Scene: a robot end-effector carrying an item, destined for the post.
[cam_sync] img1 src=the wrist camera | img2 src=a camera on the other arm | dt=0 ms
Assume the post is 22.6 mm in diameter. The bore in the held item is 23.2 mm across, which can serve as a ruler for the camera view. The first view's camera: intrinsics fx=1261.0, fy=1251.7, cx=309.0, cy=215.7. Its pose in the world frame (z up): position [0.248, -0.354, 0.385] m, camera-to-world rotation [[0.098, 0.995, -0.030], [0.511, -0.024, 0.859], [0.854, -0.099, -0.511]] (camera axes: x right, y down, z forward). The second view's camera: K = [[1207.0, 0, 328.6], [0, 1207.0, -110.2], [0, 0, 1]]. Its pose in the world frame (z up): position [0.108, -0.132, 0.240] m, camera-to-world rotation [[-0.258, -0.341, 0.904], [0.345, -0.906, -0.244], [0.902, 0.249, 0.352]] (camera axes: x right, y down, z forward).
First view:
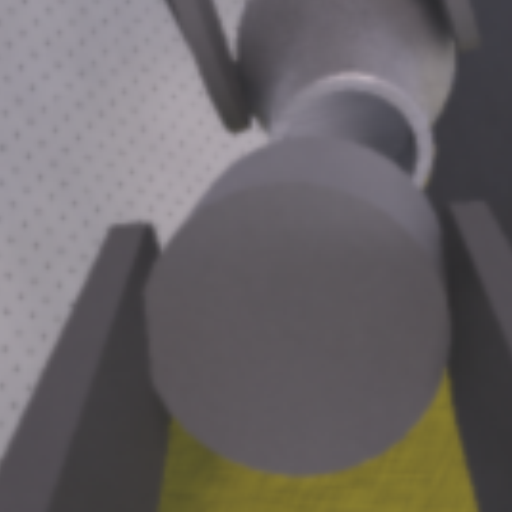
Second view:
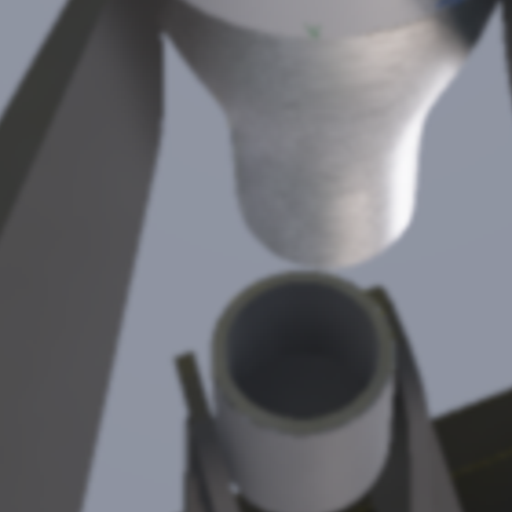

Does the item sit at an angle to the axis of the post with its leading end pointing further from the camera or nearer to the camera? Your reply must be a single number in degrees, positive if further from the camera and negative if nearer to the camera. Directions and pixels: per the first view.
+9
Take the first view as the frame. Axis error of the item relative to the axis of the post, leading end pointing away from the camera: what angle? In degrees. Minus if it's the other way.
+9
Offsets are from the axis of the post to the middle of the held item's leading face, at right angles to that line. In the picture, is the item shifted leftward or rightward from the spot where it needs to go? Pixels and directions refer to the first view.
It's shifted leftward.
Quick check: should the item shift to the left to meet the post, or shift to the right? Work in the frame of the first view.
It should shift to the right.
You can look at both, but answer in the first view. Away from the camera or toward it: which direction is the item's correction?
Away from the camera.
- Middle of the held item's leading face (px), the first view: (314, 263)
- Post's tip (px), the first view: (350, 155)
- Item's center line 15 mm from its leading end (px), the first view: (301, 306)
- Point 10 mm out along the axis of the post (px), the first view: (351, 181)
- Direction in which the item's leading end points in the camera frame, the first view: [0.09, -0.24, 0.97]
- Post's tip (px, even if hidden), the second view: (325, 187)
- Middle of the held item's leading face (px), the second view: (302, 346)
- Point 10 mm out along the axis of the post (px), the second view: (325, 227)
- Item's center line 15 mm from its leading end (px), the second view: (302, 403)
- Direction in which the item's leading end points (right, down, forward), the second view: [0.01, -0.81, -0.59]
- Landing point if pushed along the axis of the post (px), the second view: (297, 211)
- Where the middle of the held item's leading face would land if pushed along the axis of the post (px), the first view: (316, 142)
